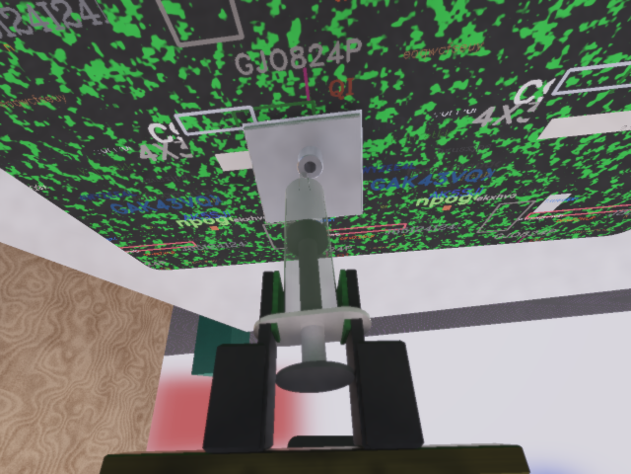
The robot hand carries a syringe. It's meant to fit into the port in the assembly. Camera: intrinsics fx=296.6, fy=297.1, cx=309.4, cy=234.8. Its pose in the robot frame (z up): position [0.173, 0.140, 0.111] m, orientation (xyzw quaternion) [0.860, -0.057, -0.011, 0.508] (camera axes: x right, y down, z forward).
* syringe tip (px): (303, 175)
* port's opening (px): (310, 167)
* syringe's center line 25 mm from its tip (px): (305, 208)
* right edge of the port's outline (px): (316, 167)
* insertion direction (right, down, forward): [0.01, -0.59, 0.81]
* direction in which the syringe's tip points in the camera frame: [-0.05, -0.73, 0.69]
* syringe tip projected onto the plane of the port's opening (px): (303, 172)
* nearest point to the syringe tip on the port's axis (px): (310, 169)
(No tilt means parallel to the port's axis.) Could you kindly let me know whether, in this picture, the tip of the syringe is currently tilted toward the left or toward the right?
The tip is tilted toward the left.
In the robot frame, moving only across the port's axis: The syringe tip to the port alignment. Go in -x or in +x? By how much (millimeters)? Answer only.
3.6 mm +x
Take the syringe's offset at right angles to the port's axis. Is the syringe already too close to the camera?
No
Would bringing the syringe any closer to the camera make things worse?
No
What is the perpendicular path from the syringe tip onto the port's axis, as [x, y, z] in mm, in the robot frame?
[3.6, 2.5, -1.1]
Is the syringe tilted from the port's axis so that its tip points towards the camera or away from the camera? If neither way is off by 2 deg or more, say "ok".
towards
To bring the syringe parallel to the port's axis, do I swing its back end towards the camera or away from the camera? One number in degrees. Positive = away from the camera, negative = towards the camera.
-10
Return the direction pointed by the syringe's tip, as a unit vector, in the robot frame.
[-0.04, -0.25, -0.97]
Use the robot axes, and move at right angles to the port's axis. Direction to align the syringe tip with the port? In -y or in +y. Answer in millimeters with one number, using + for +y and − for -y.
2.5
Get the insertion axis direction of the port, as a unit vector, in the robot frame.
[0.00, -0.42, -0.91]
